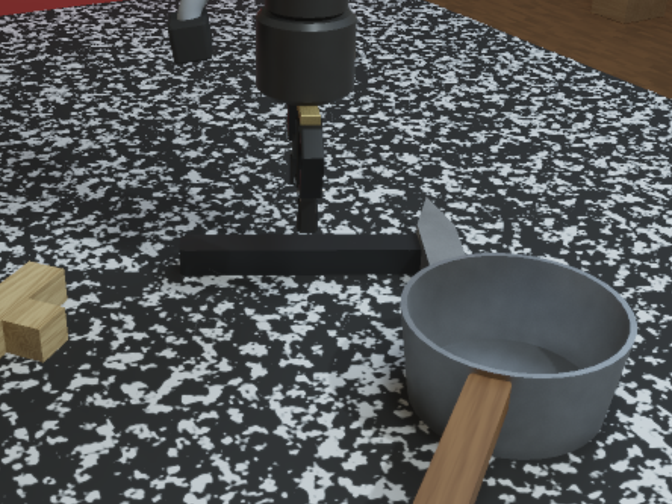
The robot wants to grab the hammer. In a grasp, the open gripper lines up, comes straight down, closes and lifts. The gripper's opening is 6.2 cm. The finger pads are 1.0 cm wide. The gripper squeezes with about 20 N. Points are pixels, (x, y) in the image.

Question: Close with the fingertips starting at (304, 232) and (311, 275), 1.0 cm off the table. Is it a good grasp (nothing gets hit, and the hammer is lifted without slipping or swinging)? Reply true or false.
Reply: false
